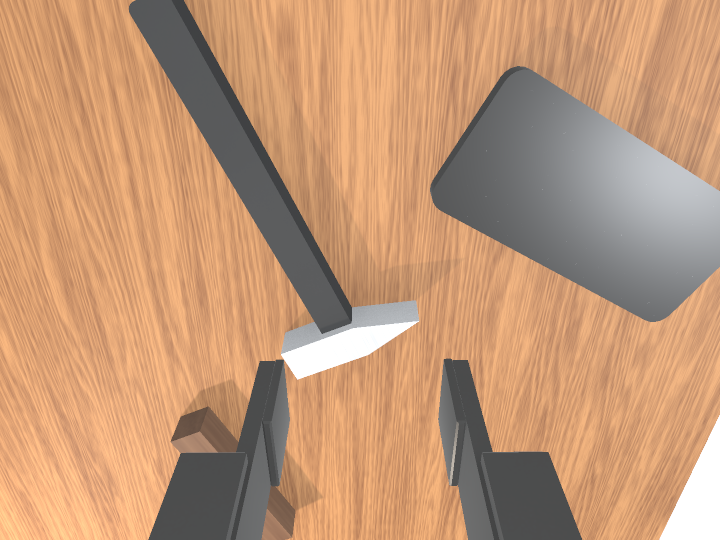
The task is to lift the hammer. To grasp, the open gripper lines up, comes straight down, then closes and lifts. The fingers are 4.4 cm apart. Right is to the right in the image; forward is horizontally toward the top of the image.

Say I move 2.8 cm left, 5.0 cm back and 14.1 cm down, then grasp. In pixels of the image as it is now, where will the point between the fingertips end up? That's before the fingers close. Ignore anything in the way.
[313, 282]

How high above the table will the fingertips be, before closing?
1.0 cm

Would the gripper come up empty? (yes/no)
no

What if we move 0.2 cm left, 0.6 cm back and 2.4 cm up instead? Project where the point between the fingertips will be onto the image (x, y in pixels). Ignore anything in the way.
[355, 474]

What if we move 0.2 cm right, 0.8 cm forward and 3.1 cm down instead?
[368, 305]
